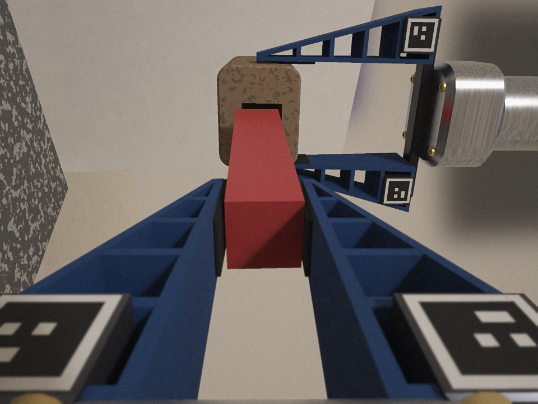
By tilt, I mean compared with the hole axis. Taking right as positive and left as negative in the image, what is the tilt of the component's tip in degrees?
-2°
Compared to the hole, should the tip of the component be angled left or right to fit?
Right.
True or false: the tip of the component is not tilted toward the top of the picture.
False
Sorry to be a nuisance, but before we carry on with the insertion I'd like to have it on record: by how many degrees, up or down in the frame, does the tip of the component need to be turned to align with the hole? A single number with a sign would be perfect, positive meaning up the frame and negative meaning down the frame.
-3°
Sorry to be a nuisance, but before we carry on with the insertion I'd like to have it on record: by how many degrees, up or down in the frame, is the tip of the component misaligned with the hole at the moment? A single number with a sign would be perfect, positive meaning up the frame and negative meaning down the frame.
+3°
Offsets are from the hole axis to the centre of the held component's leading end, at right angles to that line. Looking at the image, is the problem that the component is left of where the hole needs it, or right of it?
It's left of it.
